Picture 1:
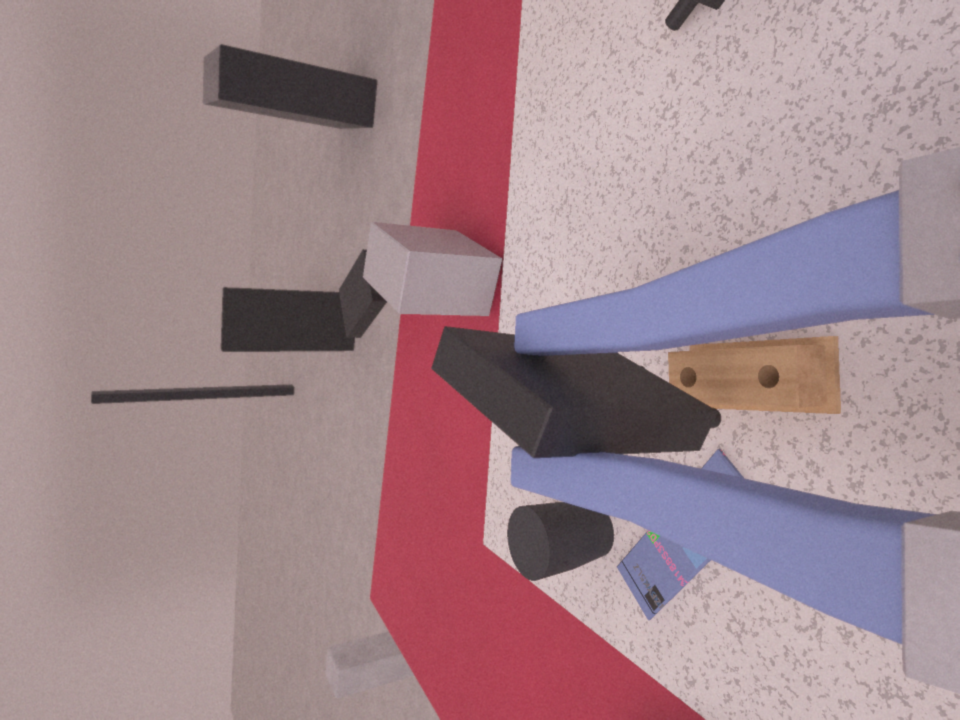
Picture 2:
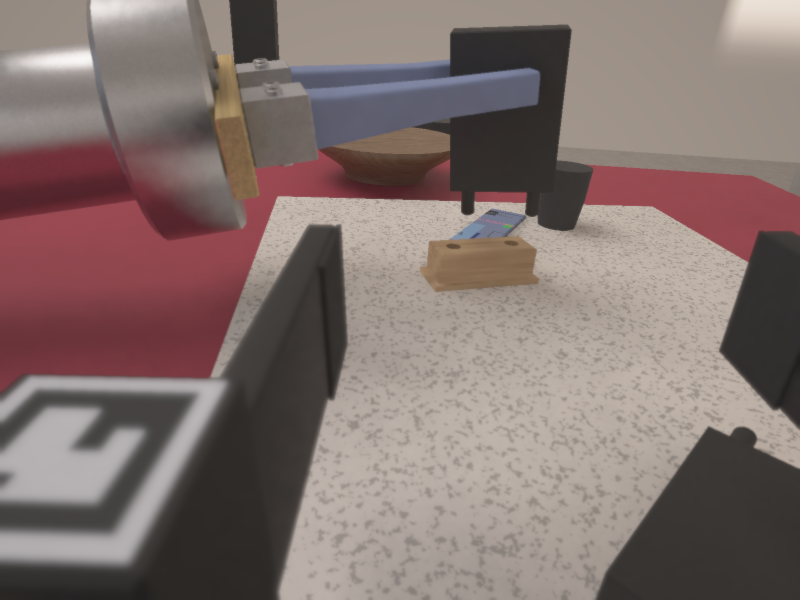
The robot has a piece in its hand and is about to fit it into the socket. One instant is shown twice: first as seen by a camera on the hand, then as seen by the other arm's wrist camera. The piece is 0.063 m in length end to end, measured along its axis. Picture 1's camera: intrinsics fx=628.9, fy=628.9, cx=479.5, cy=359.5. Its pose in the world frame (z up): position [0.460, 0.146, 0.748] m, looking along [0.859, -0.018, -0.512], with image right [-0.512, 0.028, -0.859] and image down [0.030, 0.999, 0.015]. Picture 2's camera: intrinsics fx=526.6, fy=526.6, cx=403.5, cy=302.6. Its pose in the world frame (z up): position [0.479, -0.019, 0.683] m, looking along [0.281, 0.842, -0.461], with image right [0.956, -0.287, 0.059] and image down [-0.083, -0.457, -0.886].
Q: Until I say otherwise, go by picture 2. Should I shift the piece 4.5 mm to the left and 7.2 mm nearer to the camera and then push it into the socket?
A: No. Swing the piece's rear end 5° to the right and 7° further from the camera, pivoting on its tip. Roll it 26° anticlockwise, as seen from its rear end. Then make that move, and guide it straight in.
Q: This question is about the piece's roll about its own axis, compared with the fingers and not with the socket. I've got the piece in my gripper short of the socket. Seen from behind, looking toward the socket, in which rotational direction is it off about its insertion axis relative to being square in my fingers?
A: Clockwise
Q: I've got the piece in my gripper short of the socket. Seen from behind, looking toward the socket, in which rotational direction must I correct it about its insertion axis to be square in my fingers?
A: Counter-clockwise
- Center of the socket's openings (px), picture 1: (725, 377)
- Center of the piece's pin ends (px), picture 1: (675, 395)
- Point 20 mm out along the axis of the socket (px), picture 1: (670, 379)
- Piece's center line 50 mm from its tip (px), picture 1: (532, 388)
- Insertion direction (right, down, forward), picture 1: [0.86, -0.01, 0.51]
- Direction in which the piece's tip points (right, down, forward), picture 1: [0.78, 0.06, 0.62]
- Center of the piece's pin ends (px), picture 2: (499, 214)
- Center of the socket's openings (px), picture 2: (482, 244)
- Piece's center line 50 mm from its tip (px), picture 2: (507, 72)
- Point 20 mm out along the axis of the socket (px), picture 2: (489, 192)
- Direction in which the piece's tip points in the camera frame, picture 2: [0.05, 0.83, 0.56]
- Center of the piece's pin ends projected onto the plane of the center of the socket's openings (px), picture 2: (495, 239)
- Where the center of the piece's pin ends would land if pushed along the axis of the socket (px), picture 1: (702, 393)
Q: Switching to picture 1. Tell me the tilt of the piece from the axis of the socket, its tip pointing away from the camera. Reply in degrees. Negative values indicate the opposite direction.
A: +8
